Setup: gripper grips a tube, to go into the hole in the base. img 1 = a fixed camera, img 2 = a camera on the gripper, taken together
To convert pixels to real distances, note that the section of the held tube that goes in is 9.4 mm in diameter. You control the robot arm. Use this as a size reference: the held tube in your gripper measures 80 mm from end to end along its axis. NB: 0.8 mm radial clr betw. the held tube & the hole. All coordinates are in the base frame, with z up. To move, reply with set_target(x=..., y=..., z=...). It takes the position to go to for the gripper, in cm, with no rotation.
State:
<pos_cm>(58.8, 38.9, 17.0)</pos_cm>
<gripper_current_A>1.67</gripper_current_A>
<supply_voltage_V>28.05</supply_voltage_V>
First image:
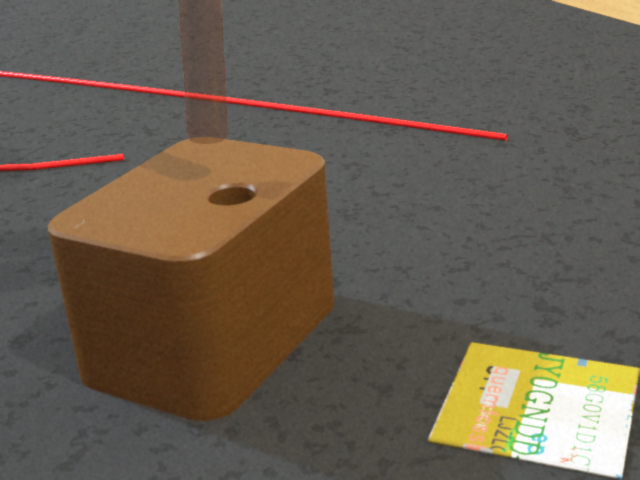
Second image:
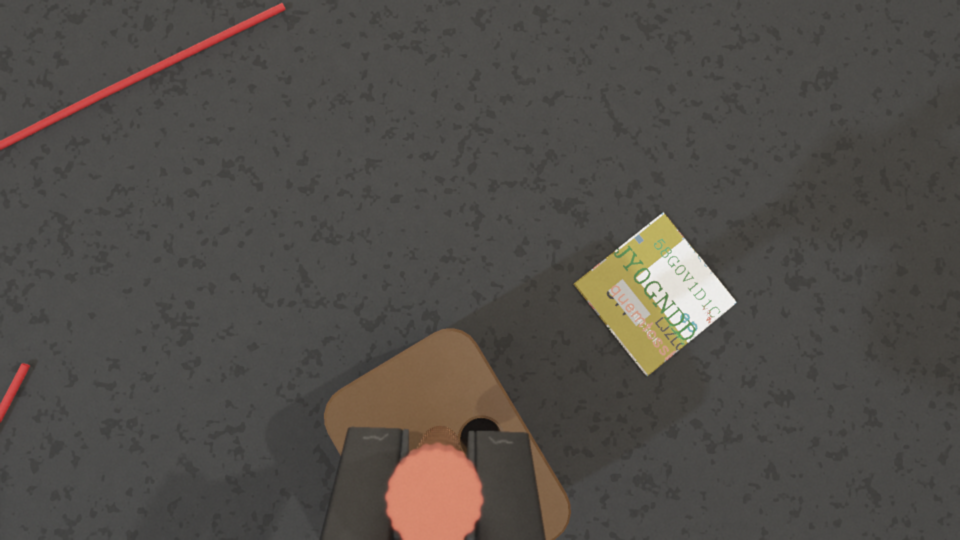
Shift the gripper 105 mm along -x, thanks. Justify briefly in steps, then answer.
Now at (58.8, 38.9, 17.0)
Move by (-10.5, 0.0, 0.0)
x: 58.8 - 10.5 = 48.3
y: 38.9 + 0.0 = 38.9
z: 17.0 + 0.0 = 17.0
Answer: set_target(x=48.3, y=38.9, z=17.0)
